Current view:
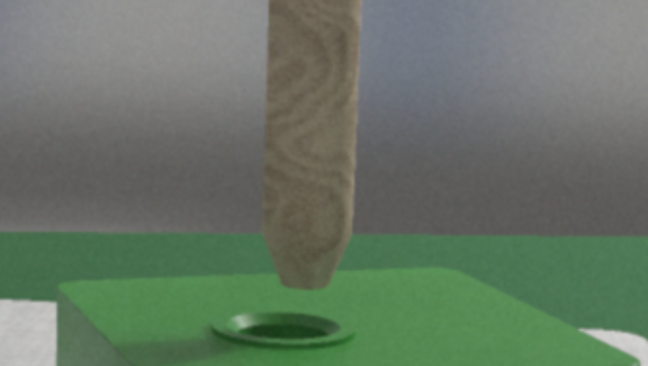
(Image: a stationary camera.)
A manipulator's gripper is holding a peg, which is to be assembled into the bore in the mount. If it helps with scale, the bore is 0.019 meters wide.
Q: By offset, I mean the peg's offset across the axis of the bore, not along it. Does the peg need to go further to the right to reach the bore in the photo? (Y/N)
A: N
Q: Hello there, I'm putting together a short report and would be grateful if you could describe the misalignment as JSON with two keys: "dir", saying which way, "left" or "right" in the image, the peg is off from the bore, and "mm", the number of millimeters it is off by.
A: {"dir": "right", "mm": 4}
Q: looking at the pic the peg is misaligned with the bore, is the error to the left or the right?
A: to the right
